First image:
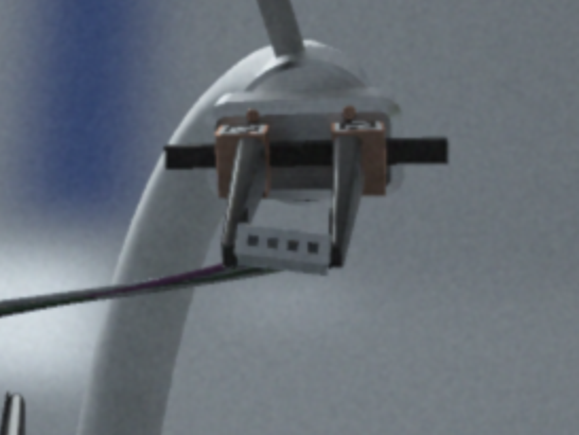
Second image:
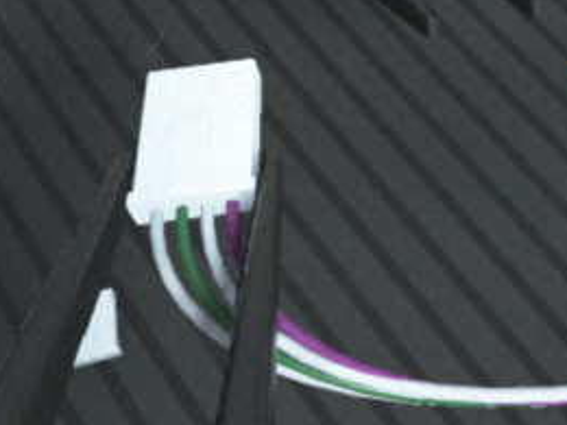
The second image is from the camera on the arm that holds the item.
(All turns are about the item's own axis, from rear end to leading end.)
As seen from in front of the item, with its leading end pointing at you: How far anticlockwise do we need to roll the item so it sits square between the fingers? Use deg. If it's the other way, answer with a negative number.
7
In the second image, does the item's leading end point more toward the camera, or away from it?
away
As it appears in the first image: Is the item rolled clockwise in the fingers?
yes
